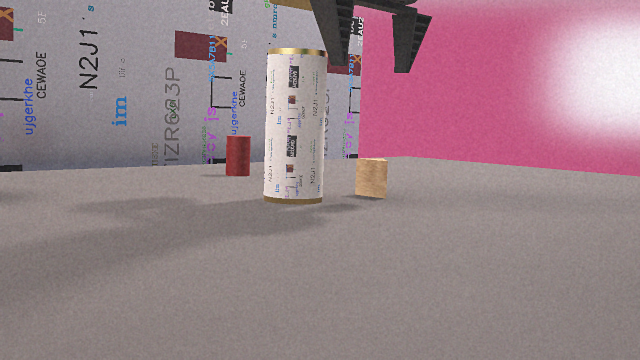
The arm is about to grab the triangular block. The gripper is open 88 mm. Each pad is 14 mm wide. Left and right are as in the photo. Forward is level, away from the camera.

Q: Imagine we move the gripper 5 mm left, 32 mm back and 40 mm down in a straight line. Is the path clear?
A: Yes
